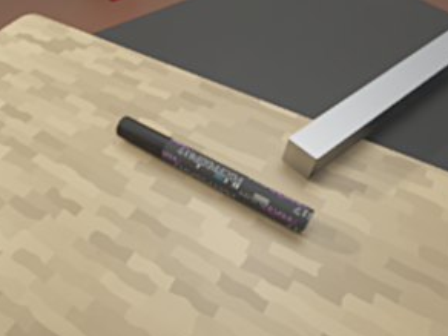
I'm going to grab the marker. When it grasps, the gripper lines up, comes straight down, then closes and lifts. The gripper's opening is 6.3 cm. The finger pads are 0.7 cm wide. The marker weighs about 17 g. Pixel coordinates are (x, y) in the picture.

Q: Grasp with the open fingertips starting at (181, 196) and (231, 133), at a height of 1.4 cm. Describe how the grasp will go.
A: It slips out of the fingers as they lift.
